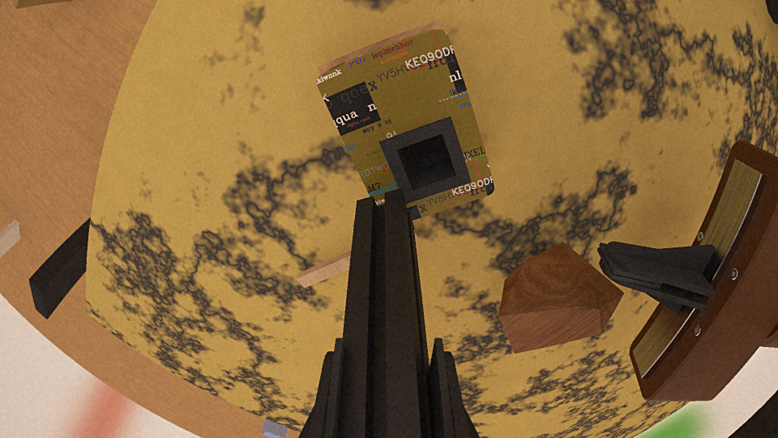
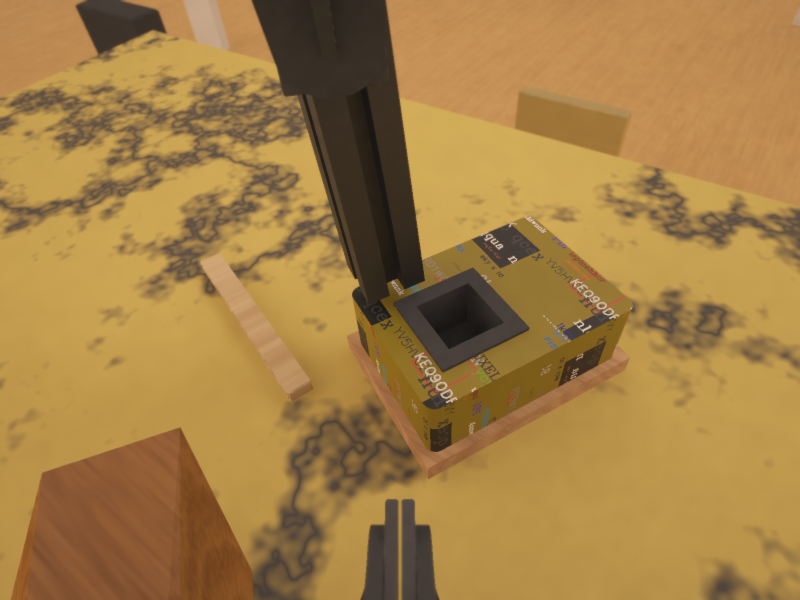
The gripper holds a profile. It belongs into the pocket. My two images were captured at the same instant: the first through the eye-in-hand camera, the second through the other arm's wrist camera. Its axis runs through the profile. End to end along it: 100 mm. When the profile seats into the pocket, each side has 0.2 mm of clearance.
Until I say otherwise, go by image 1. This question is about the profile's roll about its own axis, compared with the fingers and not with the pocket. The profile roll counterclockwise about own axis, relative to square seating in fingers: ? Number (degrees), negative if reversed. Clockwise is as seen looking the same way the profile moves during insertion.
17
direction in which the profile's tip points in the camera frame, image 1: [-0.02, -0.59, 0.81]
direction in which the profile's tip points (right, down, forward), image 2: [0.13, 0.64, 0.75]

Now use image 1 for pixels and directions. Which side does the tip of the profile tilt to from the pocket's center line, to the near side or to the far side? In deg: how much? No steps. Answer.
near side, 4°

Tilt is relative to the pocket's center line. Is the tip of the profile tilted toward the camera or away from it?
toward

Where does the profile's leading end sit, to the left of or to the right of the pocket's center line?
left

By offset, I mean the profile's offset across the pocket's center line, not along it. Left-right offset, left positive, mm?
19.7 mm

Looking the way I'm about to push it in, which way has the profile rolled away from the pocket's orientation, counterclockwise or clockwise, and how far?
Clockwise, 4°.

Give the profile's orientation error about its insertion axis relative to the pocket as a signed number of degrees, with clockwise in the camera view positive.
4°
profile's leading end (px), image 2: (385, 273)

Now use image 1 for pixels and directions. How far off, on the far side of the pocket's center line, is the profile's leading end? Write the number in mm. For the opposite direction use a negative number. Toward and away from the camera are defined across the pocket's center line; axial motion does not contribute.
19.9

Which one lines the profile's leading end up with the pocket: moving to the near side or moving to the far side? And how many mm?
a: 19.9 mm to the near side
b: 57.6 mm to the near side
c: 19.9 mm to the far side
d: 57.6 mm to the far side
a
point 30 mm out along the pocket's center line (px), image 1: (435, 195)
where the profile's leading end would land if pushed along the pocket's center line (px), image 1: (386, 206)
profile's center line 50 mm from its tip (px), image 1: (387, 300)
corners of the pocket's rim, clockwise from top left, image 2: (416, 306), (468, 283), (504, 322), (449, 349)
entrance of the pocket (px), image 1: (427, 162)
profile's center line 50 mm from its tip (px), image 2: (356, 143)
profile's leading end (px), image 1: (385, 212)
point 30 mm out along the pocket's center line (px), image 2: (461, 244)
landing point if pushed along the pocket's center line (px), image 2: (386, 283)
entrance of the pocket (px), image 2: (459, 314)

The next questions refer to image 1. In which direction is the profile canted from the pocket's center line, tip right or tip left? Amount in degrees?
left, 1°

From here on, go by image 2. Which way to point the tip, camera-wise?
Toward the camera.

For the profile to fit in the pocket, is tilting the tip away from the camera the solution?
No

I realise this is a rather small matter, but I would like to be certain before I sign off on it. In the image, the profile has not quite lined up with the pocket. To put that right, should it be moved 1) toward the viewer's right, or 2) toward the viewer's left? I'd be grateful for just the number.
1
